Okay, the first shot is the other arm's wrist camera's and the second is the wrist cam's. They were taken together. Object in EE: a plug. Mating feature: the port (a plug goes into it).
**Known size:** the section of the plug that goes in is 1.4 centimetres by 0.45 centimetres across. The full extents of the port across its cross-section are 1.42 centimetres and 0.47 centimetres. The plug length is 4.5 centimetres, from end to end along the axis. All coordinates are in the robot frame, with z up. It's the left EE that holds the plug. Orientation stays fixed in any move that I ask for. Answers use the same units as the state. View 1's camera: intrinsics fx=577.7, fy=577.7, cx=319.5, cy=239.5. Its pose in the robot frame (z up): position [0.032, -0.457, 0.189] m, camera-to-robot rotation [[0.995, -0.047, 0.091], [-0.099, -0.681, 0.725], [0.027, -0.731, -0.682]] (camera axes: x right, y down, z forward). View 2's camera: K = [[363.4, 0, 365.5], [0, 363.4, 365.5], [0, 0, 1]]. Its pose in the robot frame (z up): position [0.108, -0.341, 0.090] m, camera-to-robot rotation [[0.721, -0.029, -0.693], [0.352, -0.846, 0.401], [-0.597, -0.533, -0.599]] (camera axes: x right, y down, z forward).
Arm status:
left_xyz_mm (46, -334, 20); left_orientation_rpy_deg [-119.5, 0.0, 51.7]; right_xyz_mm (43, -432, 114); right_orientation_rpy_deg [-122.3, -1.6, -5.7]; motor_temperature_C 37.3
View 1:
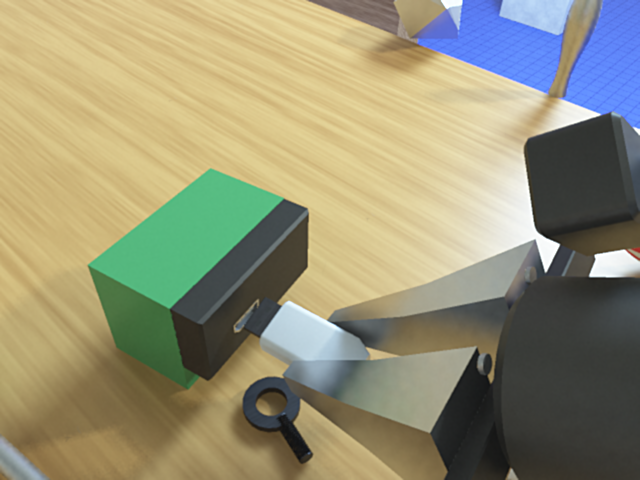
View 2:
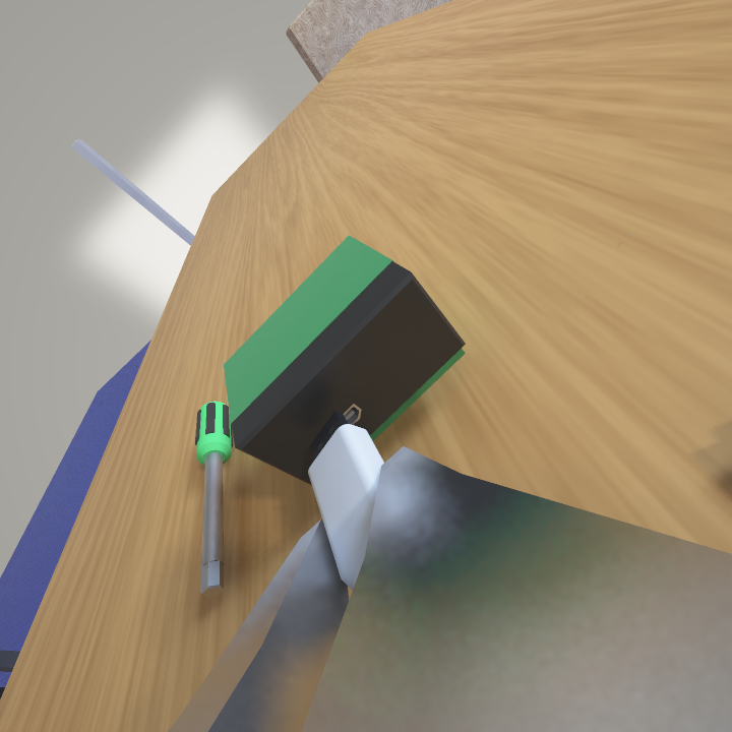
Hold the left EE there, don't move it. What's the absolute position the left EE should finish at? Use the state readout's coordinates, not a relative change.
(46, -334, 20)
